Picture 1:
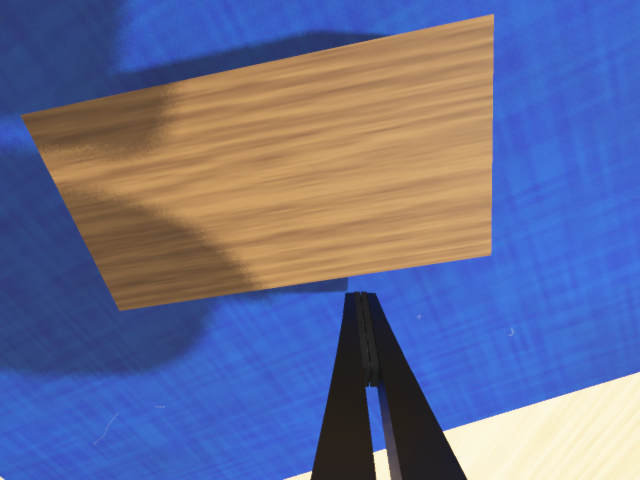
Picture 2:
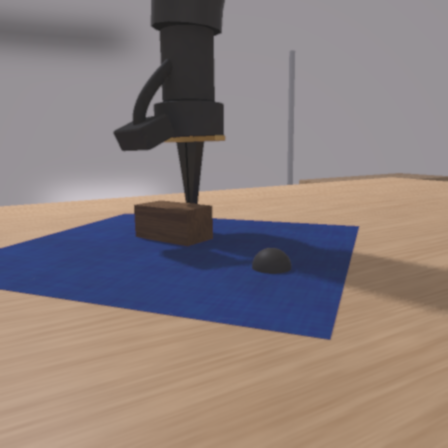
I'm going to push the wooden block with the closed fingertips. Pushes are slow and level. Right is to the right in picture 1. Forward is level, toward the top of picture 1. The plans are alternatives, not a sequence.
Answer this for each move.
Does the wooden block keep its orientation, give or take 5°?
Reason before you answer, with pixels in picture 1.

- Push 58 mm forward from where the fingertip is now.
Center of mass: (283, 167)
Path: (359, 299) to (371, 94)
Looking along the push, its line passes 20 mm right of the center of mass.
Pushing on the right turns it counterclockwise.
Answer: No.

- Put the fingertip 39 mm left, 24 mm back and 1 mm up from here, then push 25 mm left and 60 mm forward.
Center of mass: (283, 167)
Path: (237, 359) to (119, 180)
Looking along the push, its line passes 43 mm left of the center of mass.
Pushing on the left turns it clockwise.
Answer: No.

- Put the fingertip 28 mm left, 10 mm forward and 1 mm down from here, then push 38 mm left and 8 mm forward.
Center of mass: (283, 167)
Path: (267, 269) to (135, 242)
Looking along the push, its line passes 34 mm left of the center of mass.
Pushing on the left turns it clockwise.
Answer: No.

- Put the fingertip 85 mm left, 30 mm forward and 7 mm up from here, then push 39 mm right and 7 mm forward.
Center of mass: (283, 167)
Path: (34, 210) to (181, 183)
The line of the push goes through the center of mass.
That leaves almost no lever to turn it.
Answer: Yes.

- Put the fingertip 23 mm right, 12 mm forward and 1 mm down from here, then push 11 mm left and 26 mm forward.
Center of mass: (283, 167)
Path: (442, 263) to (413, 174)
Looking along the push, its line passes 28 mm right of the center of mass.
Pushing on the right turns it counterclockwise.
Answer: No.

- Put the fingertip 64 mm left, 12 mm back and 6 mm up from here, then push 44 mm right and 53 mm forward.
Center of mass: (283, 167)
Path: (151, 339) to (286, 168)
Looking along the push, its line passes 1 mm right of the center of mass.
The fingertip meets that side 50° from head-on, so it slides along it, and the force ends up left of the center of mass.
That turns it clockwise.
Answer: No.
